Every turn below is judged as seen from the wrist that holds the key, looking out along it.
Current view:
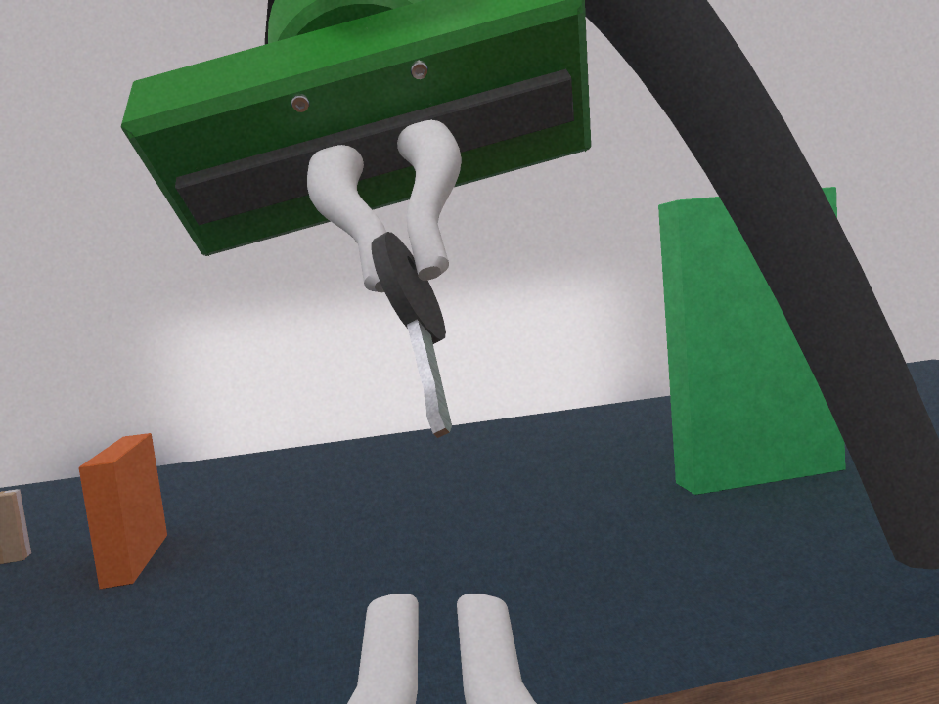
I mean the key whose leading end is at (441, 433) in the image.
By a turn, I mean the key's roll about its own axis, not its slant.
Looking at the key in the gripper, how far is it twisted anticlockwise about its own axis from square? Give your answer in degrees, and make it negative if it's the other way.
-16
